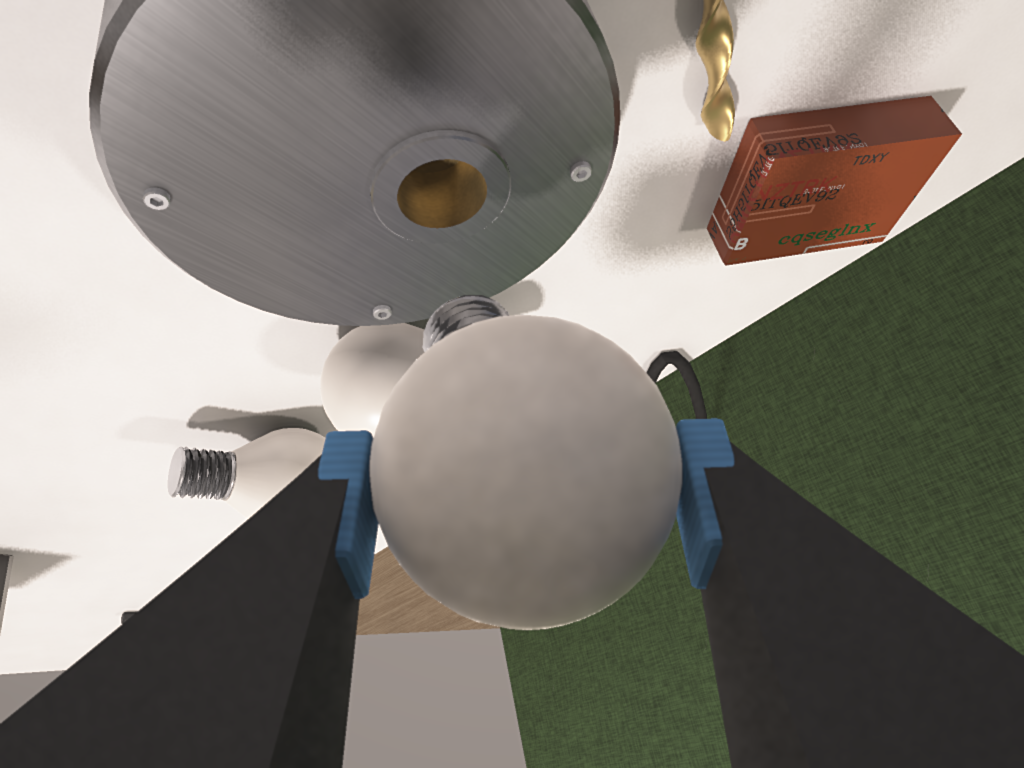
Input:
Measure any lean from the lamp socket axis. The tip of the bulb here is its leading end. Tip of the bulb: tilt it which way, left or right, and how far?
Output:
5° to the right

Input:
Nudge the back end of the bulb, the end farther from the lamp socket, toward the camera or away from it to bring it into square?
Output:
Away from it

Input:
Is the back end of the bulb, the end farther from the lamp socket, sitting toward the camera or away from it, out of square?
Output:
Toward the camera

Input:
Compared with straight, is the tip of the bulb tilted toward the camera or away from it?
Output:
The tip is tilted 29° away from the camera.

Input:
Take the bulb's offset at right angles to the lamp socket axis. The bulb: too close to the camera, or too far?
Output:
Too far

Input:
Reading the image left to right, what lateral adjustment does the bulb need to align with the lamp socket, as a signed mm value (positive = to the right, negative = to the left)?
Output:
+1 mm
